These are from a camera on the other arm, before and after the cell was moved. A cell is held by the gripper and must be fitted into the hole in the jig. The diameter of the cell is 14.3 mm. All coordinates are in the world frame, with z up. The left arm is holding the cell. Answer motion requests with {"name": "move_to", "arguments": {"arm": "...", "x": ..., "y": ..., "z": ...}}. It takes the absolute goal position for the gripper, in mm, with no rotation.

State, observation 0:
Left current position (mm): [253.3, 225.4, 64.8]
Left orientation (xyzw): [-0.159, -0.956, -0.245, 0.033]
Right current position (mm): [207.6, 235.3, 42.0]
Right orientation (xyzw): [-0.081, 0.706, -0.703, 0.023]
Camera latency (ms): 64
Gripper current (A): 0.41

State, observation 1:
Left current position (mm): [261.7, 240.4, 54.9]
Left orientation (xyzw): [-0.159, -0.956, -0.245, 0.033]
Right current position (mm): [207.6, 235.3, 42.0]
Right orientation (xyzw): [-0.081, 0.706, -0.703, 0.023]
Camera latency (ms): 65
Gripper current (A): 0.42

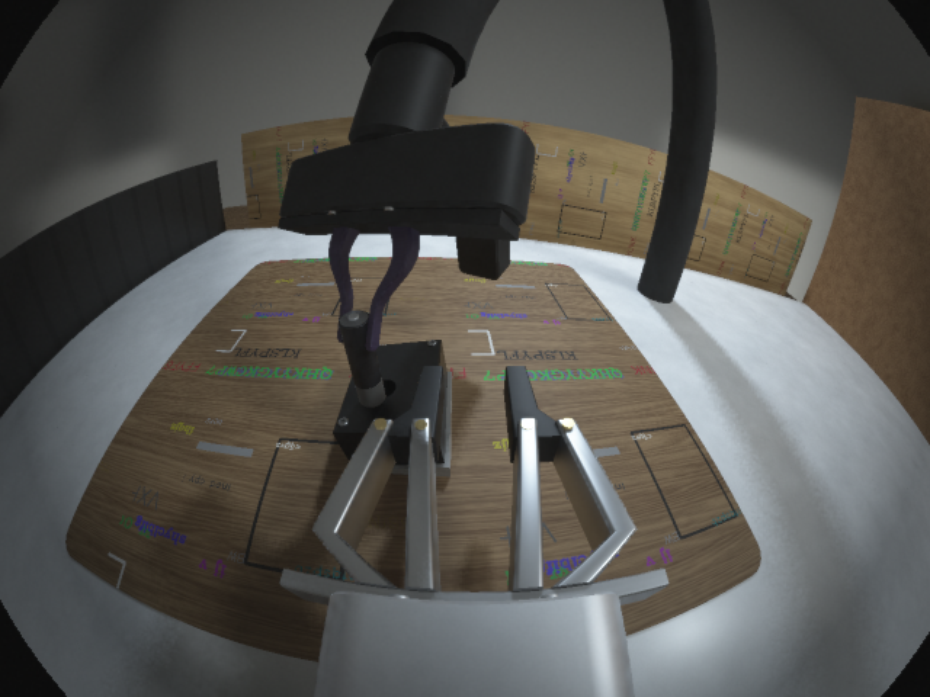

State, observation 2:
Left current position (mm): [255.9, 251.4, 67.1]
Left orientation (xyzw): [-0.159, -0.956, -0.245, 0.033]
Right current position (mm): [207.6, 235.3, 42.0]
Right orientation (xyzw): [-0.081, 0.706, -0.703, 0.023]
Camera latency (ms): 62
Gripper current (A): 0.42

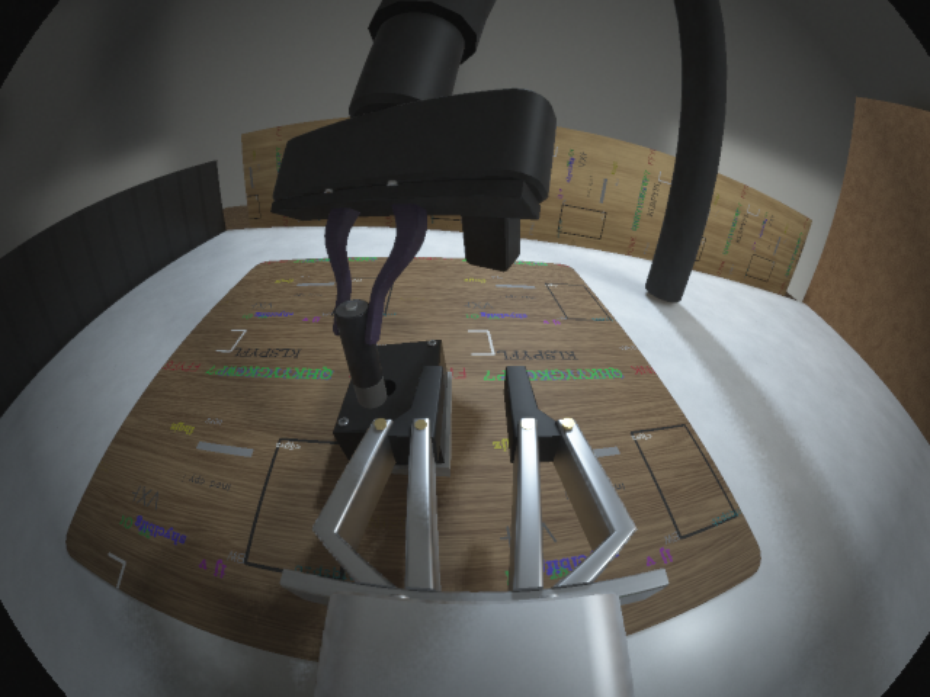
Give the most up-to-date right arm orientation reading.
[-0.081, 0.706, -0.703, 0.023]
